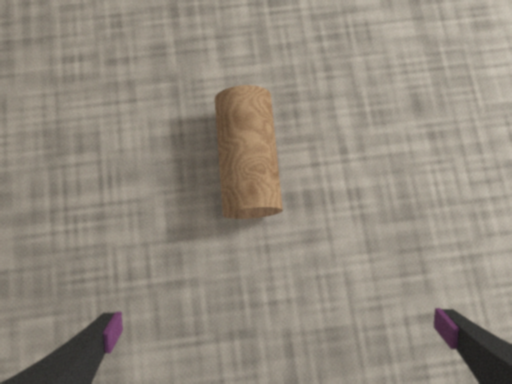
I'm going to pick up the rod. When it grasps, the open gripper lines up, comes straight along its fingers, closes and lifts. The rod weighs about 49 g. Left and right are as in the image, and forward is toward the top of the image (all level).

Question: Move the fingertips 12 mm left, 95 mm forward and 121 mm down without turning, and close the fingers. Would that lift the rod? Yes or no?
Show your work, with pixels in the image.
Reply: Open fingertips: (165, 155) and (326, 155)
Their height above the table: 17 mm
Way in: clear.
The fingers overlap it by 24 mm from their tips.
Width at the pads: 37 mm
Once gripped, the pads press on it about 5° from head-on.
Weight: about 49 g
Center of mass: (247, 154)
The pads can hold that.
Answer: Yes

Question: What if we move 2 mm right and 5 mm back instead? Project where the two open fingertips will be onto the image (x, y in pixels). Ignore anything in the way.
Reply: (128, 336) and (441, 333)

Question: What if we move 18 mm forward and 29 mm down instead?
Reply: (145, 269) and (401, 267)
